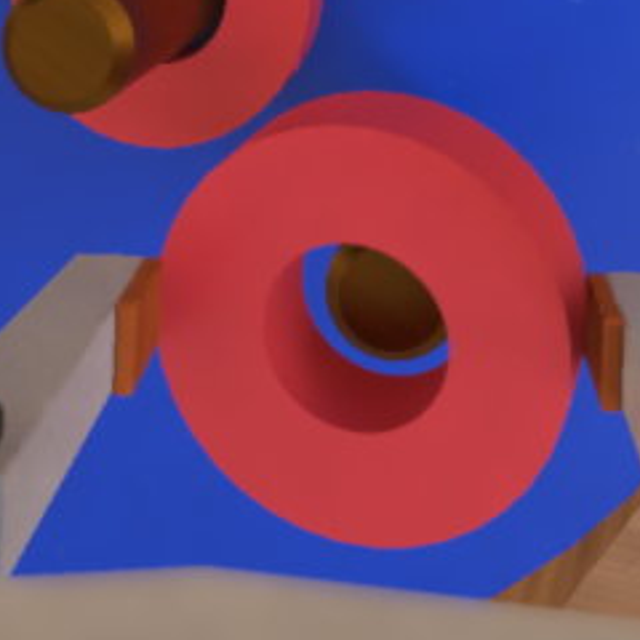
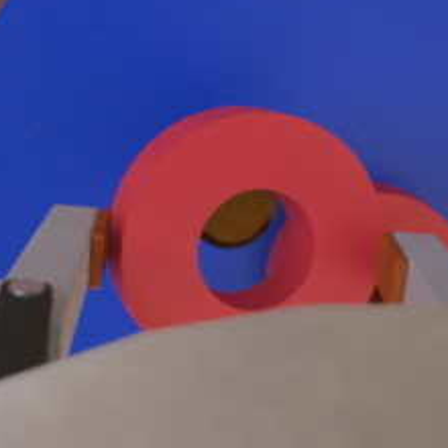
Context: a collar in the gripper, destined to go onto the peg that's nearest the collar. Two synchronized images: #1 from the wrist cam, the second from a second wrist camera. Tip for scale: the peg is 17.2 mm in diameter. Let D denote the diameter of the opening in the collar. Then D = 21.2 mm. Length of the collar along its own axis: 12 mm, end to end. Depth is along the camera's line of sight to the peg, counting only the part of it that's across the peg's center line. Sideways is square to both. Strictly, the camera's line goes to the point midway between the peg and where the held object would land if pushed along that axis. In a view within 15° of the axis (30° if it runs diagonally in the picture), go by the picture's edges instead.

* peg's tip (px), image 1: (392, 298)
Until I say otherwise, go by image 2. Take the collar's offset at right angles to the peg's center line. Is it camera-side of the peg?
No.
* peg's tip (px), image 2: (232, 208)
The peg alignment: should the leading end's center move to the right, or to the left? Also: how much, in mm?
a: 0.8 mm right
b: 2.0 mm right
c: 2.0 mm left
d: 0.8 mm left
b
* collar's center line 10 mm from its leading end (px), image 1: (361, 328)
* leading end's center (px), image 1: (387, 287)
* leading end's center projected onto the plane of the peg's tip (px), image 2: (230, 226)
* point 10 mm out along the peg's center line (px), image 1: (381, 332)
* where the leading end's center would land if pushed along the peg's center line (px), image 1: (393, 268)
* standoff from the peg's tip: 6.0 mm
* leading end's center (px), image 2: (234, 235)
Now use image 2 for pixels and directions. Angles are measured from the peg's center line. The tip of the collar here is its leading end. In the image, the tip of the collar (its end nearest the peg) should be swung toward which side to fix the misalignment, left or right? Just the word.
right
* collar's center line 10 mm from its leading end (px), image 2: (252, 247)
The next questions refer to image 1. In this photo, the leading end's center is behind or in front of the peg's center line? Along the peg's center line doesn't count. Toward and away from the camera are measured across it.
in front
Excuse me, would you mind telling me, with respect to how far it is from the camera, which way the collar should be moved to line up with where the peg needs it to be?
Farther from the camera
